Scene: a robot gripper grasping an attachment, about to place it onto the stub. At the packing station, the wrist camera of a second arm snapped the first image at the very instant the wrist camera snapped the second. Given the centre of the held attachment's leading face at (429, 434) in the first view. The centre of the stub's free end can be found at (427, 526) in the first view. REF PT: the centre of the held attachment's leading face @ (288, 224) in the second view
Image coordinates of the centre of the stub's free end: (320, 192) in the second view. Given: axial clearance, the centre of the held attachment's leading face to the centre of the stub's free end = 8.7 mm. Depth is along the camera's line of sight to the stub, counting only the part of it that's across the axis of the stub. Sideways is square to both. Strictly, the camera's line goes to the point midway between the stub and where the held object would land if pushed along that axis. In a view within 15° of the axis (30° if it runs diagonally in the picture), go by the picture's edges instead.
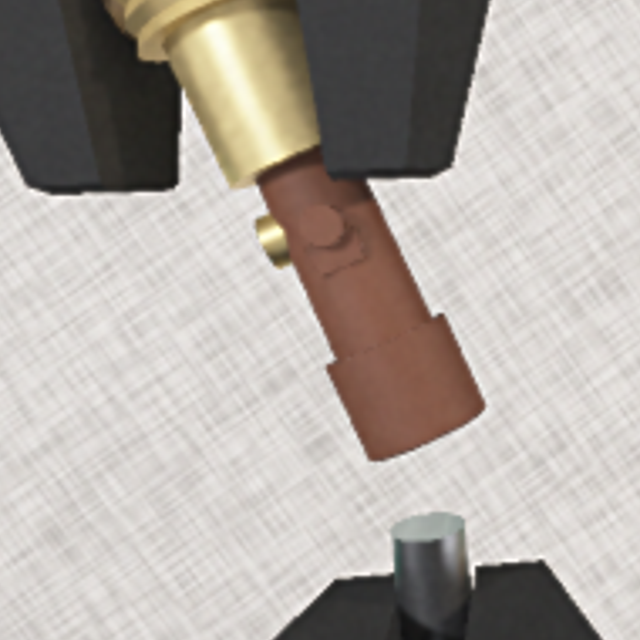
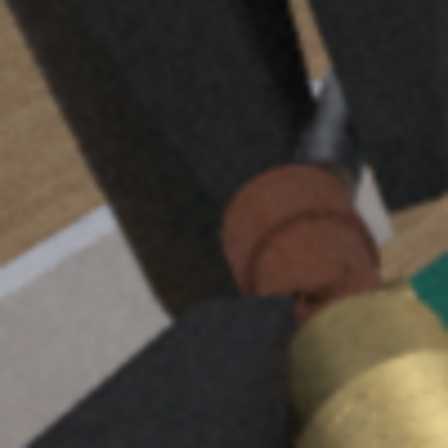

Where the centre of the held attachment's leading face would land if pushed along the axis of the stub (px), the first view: (439, 531)
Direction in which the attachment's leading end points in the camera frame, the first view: [0.40, 0.91, 0.12]

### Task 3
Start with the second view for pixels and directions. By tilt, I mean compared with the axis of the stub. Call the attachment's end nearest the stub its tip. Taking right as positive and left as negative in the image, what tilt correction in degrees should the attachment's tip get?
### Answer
20°

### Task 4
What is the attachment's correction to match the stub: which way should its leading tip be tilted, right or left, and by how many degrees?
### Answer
Right, 20 degrees
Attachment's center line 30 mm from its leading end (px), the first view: (275, 104)
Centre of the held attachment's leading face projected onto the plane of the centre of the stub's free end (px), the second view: (303, 182)

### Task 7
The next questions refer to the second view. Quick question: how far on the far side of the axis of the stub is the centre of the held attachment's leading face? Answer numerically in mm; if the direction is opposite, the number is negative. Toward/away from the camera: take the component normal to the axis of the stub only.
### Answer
-0.4
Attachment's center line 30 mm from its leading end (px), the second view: (384, 408)
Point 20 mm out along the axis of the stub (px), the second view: (285, 299)
